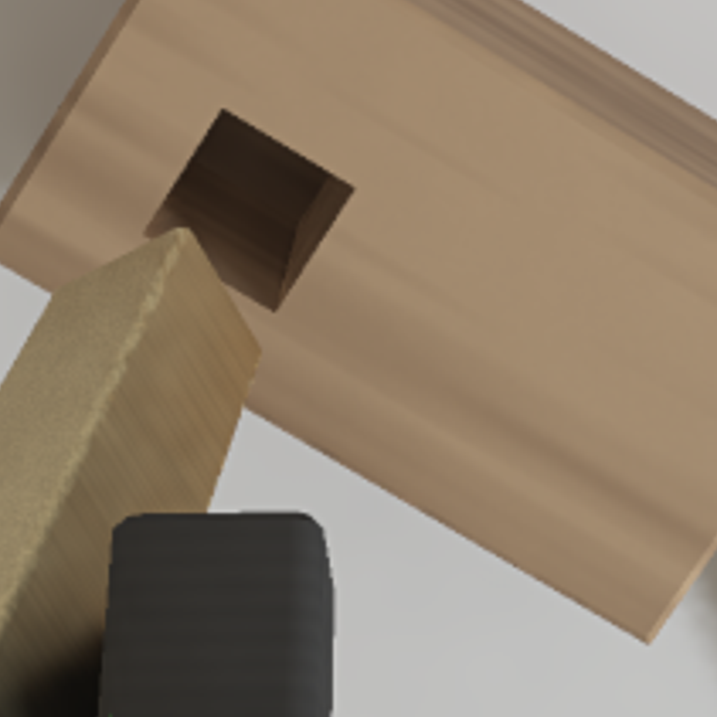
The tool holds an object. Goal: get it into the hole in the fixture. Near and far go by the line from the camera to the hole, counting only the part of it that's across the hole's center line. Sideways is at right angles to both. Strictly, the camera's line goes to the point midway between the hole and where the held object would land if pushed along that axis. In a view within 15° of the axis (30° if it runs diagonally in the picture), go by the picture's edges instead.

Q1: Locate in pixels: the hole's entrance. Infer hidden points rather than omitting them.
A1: (248, 211)
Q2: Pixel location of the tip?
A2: (157, 324)
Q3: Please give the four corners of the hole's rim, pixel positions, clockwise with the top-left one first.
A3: (222, 107), (356, 188), (275, 313), (141, 234)
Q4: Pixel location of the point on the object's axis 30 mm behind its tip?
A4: (42, 577)
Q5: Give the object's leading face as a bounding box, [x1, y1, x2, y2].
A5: [48, 223, 266, 424]
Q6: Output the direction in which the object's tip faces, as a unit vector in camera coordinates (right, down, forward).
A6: [0.05, -0.22, 0.97]
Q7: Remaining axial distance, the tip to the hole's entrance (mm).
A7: 26.4 mm
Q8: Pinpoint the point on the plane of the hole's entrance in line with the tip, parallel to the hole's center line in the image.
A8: (210, 188)
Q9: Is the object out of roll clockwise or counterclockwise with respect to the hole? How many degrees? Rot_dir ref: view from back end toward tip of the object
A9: Clockwise, 29.3°
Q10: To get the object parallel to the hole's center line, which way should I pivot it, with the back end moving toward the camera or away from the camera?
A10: Toward
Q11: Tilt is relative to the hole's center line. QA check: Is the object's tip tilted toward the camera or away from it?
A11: The tip is tilted 3.4° toward the camera.
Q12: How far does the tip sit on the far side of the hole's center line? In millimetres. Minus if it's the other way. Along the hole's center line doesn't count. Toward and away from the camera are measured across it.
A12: -0.7
